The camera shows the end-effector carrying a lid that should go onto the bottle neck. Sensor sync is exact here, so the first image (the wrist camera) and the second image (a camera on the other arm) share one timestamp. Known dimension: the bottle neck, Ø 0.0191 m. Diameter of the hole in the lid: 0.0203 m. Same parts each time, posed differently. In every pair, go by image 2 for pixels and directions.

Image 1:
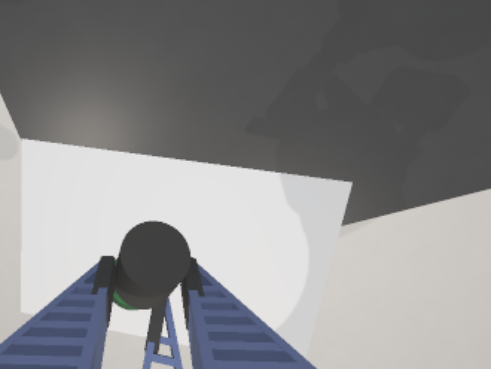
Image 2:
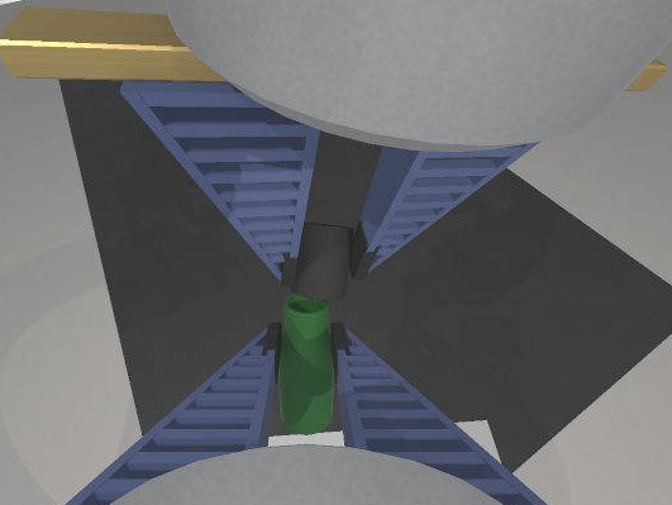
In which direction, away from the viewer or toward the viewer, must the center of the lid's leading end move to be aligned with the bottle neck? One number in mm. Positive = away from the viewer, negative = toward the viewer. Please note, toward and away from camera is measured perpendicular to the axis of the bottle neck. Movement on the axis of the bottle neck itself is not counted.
-1.2

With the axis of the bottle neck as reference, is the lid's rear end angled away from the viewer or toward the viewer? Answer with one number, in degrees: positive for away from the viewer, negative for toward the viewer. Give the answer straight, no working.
15

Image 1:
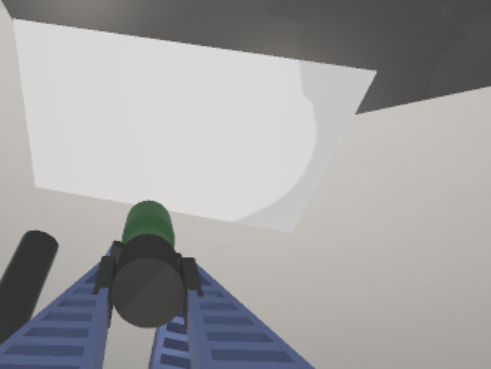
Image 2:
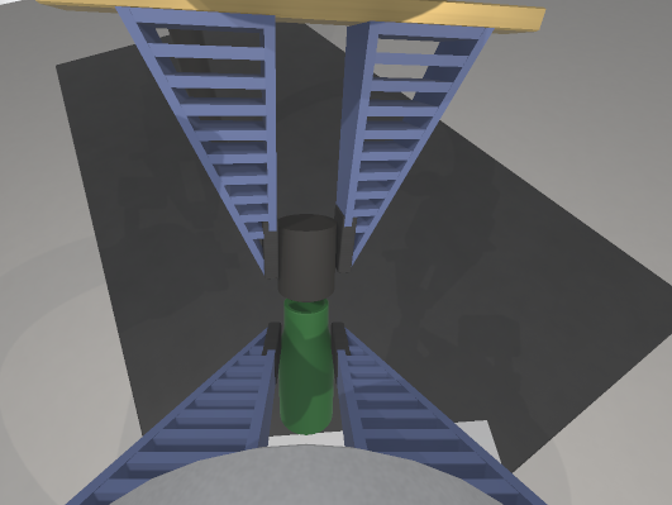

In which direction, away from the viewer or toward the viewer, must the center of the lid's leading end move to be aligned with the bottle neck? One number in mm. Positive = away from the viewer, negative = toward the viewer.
0.0

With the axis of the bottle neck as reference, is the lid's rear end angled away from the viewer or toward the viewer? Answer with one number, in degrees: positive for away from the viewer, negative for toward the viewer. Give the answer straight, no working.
0

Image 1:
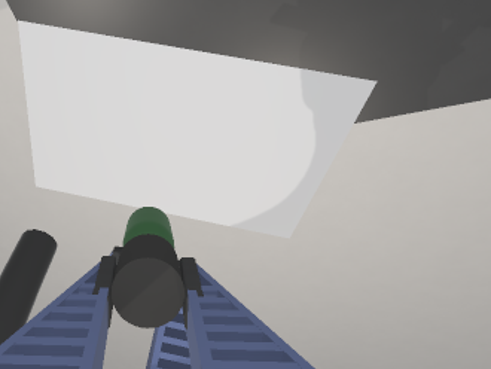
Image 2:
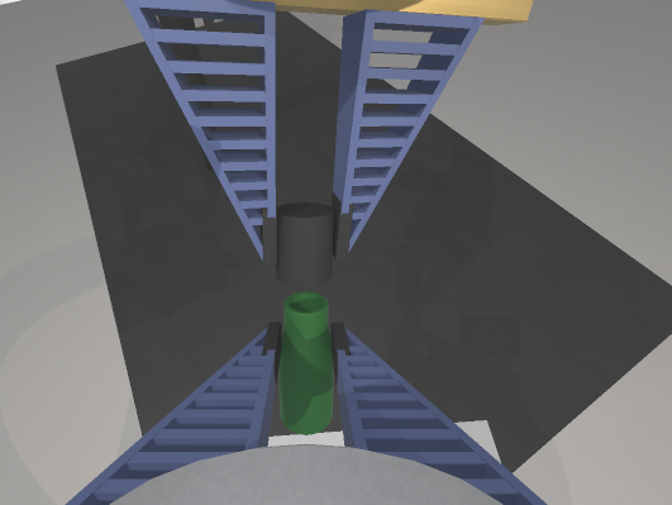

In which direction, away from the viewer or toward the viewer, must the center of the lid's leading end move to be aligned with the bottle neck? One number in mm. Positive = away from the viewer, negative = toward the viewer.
-4.2

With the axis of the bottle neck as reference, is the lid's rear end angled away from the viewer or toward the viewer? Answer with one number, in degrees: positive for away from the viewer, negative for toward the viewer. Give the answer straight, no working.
0

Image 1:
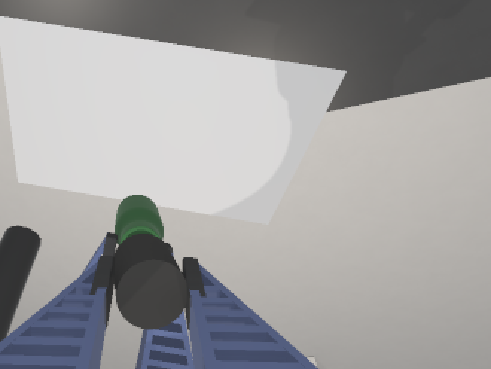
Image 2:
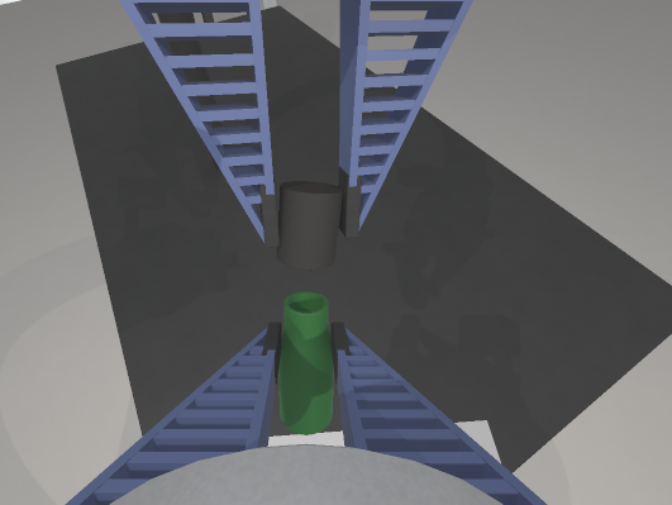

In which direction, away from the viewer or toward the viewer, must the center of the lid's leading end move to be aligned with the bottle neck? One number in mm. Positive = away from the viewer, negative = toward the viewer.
-0.3

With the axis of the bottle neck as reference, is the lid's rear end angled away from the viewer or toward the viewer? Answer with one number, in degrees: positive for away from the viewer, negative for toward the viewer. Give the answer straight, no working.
0

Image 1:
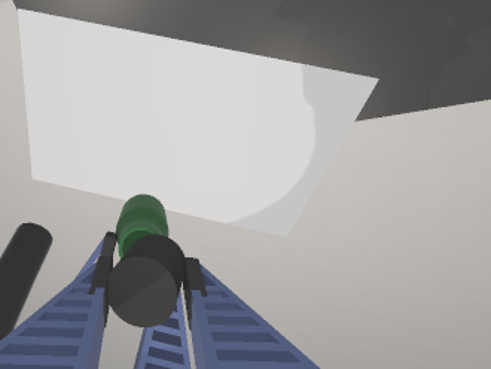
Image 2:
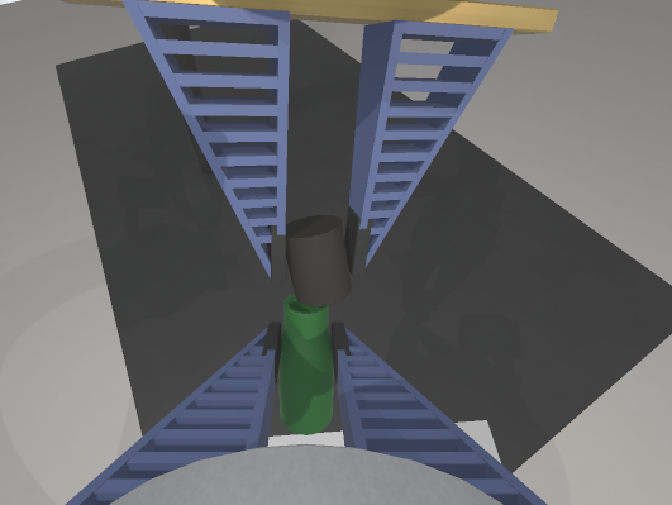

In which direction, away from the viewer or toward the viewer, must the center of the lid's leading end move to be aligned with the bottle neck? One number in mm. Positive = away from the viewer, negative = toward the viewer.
1.9

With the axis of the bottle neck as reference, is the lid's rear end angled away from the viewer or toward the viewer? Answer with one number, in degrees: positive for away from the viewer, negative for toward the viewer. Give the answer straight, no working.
-2

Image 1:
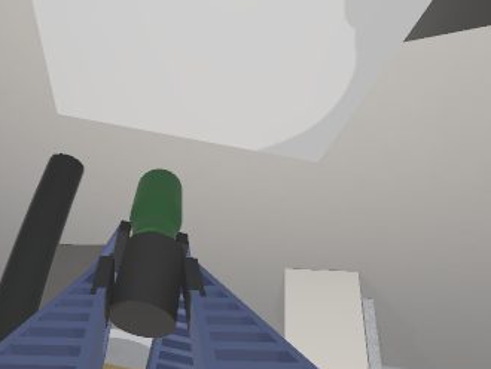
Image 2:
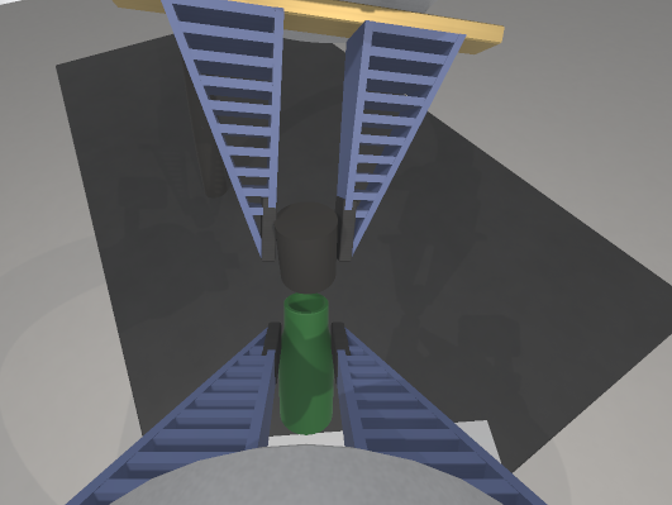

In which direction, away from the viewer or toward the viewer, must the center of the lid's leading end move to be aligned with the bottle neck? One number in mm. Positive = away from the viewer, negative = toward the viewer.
-5.3

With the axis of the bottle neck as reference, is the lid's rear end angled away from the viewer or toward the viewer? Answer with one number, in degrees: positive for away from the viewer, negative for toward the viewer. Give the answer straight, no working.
-21
